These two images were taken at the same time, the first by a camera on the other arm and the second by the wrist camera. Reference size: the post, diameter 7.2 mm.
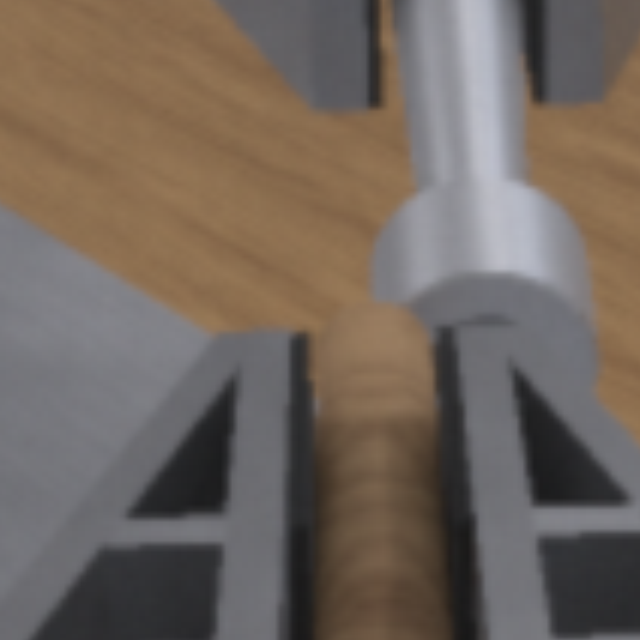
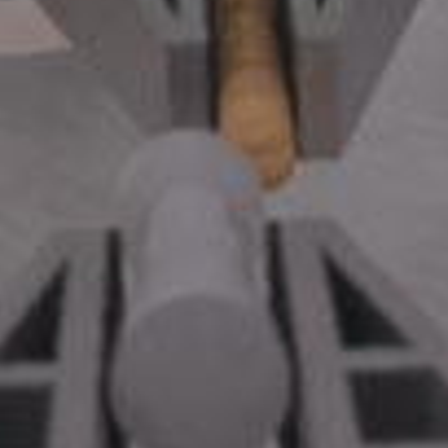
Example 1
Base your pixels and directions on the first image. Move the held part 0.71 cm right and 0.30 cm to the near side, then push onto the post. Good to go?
No. That move goes the wrong way. Tilt the held part's tail end 13 degrees to the far side, pivoting on its leading end. Shift the held part 0.71 cm left and 0.30 cm to the near side. Then slide it straight on.
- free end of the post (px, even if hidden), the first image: [373, 344]
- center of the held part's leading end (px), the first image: [487, 366]
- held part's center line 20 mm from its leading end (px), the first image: [472, 193]
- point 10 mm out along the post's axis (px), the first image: [371, 284]
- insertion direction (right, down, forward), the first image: [-0.01, 0.25, -0.97]
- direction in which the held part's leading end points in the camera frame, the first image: [0.00, 0.46, -0.89]
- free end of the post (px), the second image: [260, 164]
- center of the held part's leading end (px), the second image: [189, 201]
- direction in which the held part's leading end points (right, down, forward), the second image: [0.01, -0.04, 1.00]
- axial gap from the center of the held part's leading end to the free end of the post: 0.21 cm
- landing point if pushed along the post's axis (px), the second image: [189, 192]
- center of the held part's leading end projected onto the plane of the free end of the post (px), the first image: [489, 380]
